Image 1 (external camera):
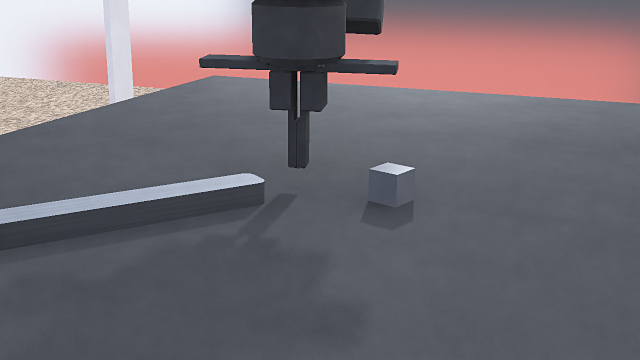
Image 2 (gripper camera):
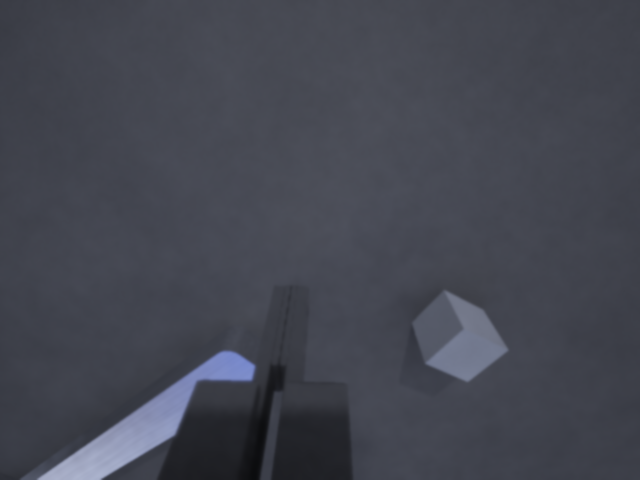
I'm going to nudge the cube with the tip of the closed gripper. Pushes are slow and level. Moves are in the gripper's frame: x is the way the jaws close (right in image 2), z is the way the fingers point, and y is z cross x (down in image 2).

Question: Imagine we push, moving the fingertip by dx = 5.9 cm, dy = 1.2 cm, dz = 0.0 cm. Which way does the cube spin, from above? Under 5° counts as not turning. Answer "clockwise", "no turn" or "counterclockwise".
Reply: clockwise
